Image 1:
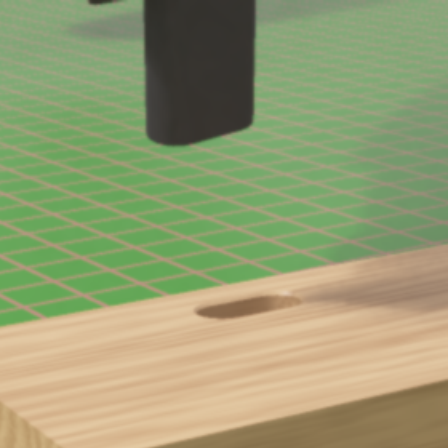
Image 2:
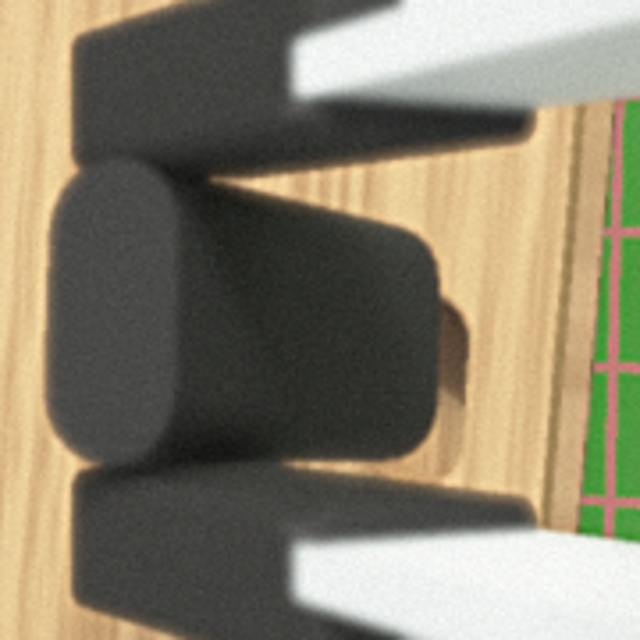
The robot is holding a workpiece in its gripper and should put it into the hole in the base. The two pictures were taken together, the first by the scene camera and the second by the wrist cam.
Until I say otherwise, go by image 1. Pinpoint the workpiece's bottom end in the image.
(200, 126)
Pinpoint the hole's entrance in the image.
(249, 304)
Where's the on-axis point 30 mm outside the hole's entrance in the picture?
(242, 124)
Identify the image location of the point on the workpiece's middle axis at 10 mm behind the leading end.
(200, 67)
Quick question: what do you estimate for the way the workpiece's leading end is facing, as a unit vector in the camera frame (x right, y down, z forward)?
[-0.05, 0.80, 0.60]
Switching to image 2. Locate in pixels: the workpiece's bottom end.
(383, 342)
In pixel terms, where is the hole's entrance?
(413, 392)
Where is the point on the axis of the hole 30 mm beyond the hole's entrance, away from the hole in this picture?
(353, 422)
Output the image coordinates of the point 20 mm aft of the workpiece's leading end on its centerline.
(262, 328)
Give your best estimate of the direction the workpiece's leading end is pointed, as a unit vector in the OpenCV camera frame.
[0.53, 0.06, 0.85]
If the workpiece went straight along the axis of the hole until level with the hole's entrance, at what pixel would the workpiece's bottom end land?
(439, 325)
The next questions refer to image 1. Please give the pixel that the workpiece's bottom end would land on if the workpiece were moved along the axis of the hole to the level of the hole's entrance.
(209, 308)
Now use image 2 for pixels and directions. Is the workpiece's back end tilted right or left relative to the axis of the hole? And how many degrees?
15° left
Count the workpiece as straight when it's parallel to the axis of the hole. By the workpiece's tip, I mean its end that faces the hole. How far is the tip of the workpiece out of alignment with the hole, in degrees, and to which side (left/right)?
15 degrees, right
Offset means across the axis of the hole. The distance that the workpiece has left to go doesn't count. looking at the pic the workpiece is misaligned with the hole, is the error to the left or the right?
to the right
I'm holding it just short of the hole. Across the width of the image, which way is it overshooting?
To the right.
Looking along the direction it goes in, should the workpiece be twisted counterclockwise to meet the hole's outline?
No.
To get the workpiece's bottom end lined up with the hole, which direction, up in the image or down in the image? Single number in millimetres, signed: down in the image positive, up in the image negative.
6.4
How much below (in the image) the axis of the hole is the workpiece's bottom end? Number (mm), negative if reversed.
-6.4
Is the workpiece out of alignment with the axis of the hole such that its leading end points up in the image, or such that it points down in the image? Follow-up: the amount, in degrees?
6° down
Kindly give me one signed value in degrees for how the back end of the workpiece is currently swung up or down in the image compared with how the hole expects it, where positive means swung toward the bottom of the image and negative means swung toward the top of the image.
-6°
